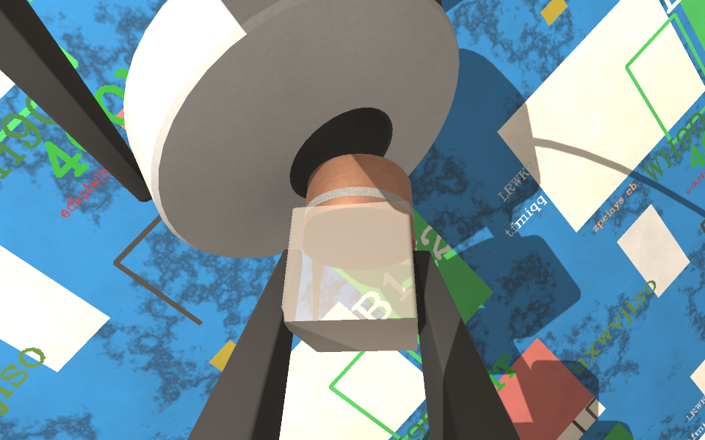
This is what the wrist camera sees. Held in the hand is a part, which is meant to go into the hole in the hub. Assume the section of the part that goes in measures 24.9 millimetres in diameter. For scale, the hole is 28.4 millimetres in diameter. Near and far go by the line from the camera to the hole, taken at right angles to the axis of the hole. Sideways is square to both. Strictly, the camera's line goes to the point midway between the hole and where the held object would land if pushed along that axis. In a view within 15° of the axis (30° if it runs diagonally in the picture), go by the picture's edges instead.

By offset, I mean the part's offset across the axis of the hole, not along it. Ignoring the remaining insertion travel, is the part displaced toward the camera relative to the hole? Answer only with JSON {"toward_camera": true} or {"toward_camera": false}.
{"toward_camera": false}
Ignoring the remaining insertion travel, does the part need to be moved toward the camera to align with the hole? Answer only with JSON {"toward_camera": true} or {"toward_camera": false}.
{"toward_camera": true}
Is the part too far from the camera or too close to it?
Too far from the camera, by 2.4 mm.
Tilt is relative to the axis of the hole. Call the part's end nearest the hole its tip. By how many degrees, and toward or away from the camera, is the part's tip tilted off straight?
13.3 degrees, away from the camera.
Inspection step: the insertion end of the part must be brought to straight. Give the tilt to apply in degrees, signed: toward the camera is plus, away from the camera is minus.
13.3°
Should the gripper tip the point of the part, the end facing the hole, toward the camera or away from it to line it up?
Toward the camera
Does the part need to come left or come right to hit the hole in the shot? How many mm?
Right, 1.1 mm
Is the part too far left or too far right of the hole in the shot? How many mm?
Left, 1.1 mm
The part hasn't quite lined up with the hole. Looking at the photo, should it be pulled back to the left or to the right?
It should be pulled back to the right.
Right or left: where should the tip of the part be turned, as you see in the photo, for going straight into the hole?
left
